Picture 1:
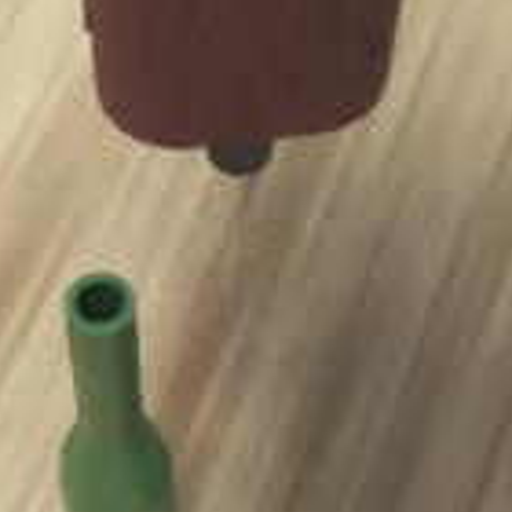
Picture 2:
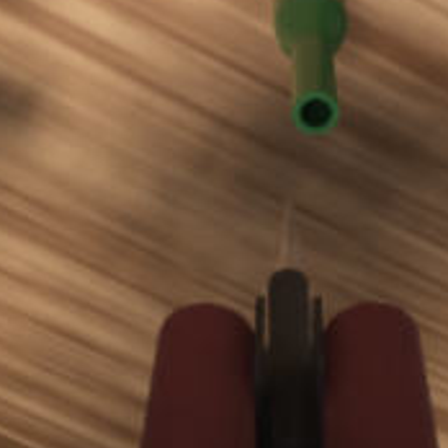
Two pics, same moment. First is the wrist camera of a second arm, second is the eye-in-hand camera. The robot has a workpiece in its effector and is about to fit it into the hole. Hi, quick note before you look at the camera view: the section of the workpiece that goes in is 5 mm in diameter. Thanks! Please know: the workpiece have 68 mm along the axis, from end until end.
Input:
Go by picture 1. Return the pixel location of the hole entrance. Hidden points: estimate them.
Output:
[99, 302]
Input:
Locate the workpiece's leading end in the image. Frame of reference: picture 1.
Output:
[232, 295]
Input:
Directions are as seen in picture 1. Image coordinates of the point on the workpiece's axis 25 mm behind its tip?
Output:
[238, 160]
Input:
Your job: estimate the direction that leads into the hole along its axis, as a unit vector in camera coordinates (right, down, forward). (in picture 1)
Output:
[0.00, 0.47, 0.88]
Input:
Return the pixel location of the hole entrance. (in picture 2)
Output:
[315, 113]
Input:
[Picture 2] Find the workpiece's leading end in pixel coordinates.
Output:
[288, 201]
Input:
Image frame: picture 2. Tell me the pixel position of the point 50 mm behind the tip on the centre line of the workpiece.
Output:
[289, 375]
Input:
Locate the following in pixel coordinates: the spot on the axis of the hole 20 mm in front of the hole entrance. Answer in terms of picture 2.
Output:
[318, 165]
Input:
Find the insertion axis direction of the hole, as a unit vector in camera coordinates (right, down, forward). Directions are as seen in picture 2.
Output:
[0.00, -0.34, 0.94]
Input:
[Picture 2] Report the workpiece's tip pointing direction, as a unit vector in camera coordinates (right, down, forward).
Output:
[0.00, -0.34, 0.94]
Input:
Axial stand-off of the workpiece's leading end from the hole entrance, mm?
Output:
6.4 mm
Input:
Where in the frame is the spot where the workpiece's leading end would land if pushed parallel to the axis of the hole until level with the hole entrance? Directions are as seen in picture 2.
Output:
[288, 184]
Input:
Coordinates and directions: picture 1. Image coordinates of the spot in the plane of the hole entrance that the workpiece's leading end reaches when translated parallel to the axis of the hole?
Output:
[230, 324]
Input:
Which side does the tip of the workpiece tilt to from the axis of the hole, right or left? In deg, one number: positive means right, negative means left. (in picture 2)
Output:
0
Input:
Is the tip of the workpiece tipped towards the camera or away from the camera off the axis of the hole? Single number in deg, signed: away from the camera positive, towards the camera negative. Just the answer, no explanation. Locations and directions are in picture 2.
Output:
0
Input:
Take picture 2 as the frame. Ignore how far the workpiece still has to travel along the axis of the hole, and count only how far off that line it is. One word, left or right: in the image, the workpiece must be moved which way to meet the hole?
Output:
right
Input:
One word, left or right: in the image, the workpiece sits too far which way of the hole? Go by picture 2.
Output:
left
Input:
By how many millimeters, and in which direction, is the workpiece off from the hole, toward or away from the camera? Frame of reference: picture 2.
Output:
14.3 mm away from the camera
